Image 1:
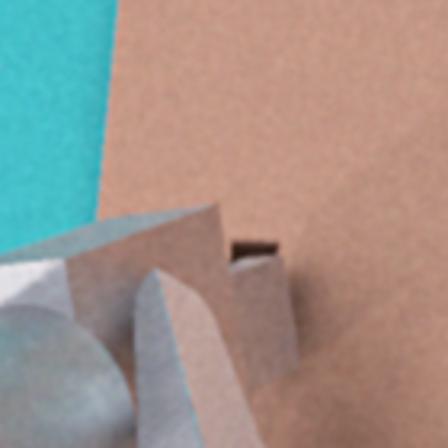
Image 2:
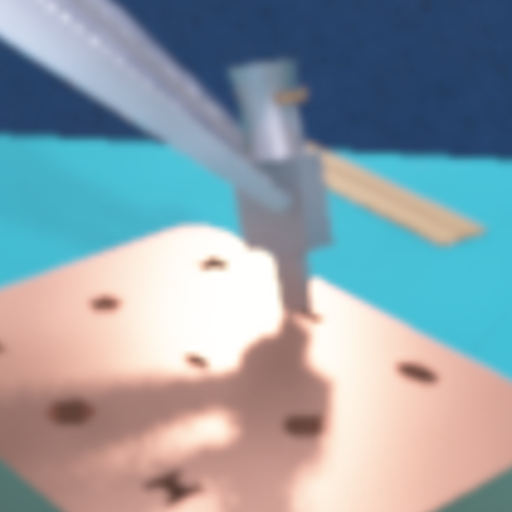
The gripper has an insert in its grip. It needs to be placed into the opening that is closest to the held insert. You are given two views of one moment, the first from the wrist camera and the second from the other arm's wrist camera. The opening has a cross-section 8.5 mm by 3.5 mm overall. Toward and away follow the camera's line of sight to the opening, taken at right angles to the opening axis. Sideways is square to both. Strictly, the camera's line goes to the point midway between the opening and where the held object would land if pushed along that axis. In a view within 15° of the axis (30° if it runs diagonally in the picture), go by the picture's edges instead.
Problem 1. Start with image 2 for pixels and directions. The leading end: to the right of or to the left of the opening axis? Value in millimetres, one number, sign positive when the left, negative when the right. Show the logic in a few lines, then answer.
Leading end at [296, 310], opening at [307, 314]
Gap along the axis ≈ 1.5 mm
Pushed straight in, it lands at [296, 316]
Its miss has a component of 11.5 px to the left
Scale that way ≈ 4.68 px/mm
Offset = 11.5 / 4.68 = 2.5 mm
Answer: +2.5
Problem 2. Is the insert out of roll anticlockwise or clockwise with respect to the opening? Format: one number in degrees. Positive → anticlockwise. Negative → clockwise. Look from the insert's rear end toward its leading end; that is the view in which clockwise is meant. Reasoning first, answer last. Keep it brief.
Across its leading end, its midline runs from [282, 310] to [310, 310]
Matched to the opening, that would run from [284, 309] to [309, 311]
So it's rolled about 8° anticlockwise
Answer: +8
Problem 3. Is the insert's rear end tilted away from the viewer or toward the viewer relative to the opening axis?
Away
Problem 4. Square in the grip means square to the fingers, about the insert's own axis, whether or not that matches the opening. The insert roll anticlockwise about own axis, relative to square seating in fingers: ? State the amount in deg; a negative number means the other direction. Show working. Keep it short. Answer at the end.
Across its leading end, its midline runs from [282, 310] to [310, 310]
Square in the fingers, that would run from [278, 312] to [314, 308]
So it's rolled about 29° clockwise
Answer: -29
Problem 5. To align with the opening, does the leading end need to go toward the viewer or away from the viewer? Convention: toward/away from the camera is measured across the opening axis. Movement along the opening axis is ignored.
Away
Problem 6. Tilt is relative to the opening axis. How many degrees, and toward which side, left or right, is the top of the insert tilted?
11 degrees, left
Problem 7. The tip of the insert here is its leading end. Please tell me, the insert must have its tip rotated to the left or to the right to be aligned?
To the left.
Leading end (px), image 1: [274, 311]
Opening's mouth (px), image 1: [247, 301]
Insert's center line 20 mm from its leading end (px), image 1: [137, 375]
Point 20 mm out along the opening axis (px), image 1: [134, 253]
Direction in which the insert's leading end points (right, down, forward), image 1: [0.53, -0.25, 0.81]
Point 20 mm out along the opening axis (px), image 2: [312, 229]
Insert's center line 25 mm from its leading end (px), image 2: [280, 193]
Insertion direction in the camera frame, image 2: [-0.01, 0.83, 0.56]
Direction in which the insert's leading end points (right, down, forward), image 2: [0.15, 0.95, 0.28]
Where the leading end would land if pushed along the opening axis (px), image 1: [282, 314]
